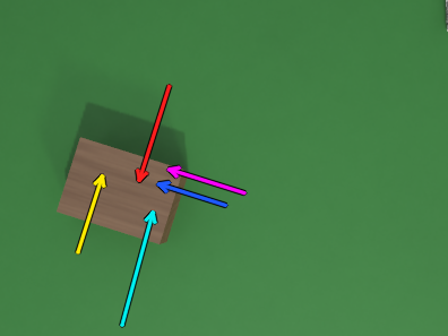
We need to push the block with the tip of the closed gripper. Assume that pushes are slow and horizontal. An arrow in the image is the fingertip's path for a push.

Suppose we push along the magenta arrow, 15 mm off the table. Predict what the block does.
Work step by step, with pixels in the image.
The push goes from [244, 193] to [169, 169].
In the image, it goes mostly left.
The center of mass is at [125, 191].
The push's line passes above the center of mass.
Pushing left, above the center of mass, turns it counterclockwise.
Answer: It slides, and turns counterclockwise by about 15° (seen from above).
